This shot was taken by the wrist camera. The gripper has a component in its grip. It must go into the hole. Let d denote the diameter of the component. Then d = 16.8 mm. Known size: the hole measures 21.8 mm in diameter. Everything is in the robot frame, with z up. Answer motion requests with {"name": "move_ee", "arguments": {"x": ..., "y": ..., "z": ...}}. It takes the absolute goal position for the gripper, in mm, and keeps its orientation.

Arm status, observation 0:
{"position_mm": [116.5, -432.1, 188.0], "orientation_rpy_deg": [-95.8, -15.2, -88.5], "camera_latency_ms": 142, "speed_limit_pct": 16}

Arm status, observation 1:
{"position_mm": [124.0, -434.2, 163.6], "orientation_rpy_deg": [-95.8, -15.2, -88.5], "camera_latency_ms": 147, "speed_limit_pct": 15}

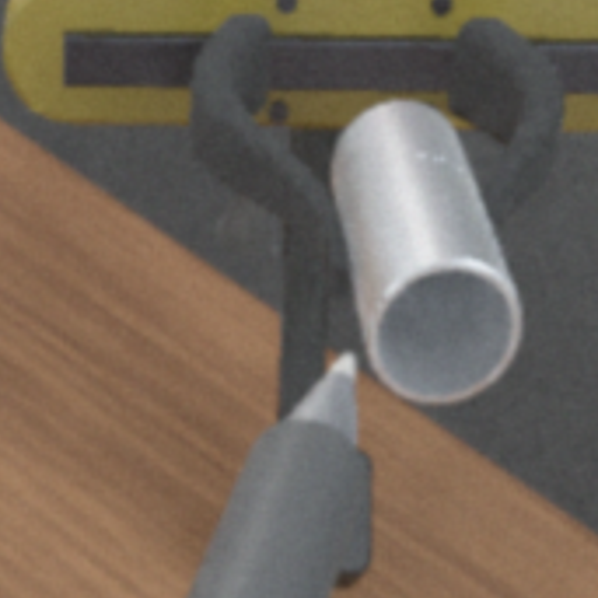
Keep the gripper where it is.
{"name": "move_ee", "arguments": {"x": 124.0, "y": -434.2, "z": 163.6}}
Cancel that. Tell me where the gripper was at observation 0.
[116.5, -432.1, 188.0]
